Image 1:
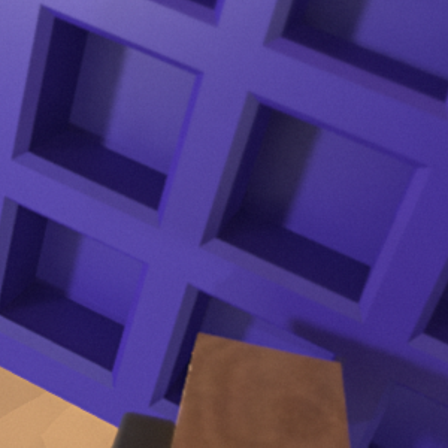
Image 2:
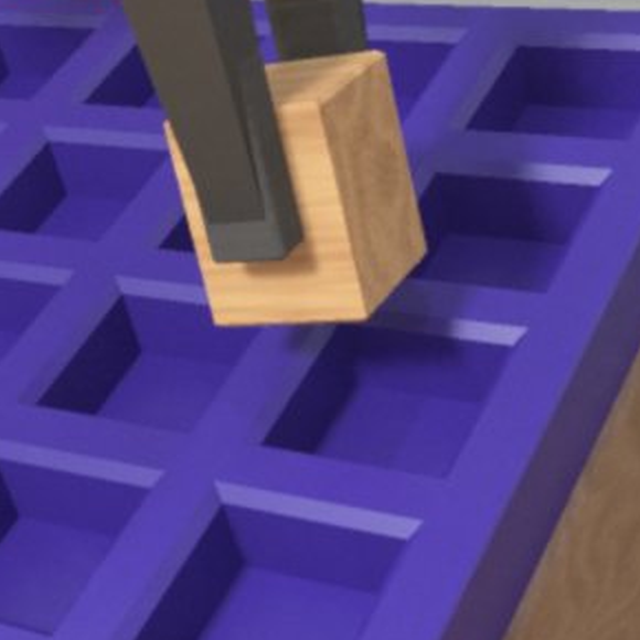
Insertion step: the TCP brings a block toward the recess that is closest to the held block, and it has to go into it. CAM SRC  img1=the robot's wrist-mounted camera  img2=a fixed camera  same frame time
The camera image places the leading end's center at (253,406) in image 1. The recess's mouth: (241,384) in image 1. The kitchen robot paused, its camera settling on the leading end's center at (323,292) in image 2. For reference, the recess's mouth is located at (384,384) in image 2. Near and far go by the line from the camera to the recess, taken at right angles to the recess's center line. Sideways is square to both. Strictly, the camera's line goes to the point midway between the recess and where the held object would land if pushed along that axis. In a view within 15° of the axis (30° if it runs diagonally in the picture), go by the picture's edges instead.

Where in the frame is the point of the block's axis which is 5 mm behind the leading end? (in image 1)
(251,427)

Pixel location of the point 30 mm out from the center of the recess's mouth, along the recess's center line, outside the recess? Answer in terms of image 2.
(343,217)

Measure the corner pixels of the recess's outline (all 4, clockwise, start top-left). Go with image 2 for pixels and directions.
(336,312), (510,335), (438,467), (256,435)

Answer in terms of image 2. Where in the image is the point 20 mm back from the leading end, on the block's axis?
(292,161)

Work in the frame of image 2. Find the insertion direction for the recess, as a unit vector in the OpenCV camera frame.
[0.25, 0.78, 0.58]

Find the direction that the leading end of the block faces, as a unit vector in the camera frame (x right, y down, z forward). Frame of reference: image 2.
[0.25, 0.91, 0.32]

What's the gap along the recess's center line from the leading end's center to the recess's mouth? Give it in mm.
12.5 mm

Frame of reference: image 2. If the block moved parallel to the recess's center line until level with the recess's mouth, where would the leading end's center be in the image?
(340,357)

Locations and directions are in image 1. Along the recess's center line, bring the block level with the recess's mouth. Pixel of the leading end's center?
(276,359)

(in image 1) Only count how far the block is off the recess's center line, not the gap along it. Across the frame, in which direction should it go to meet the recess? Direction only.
left

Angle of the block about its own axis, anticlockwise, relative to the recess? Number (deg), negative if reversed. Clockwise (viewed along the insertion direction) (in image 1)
5

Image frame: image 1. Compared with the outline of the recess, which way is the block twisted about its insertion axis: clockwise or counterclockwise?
It's twisted counterclockwise.

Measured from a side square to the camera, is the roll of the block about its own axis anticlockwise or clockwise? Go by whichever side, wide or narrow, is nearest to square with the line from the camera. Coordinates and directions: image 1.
clockwise

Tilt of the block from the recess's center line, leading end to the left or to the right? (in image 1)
left

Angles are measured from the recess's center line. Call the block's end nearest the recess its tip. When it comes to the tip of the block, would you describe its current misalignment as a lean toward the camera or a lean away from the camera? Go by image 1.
Away

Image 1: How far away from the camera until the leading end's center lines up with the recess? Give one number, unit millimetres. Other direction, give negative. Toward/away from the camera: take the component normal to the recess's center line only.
9.3

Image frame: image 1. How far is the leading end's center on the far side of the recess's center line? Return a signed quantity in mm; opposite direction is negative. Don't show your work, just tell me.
-9.3
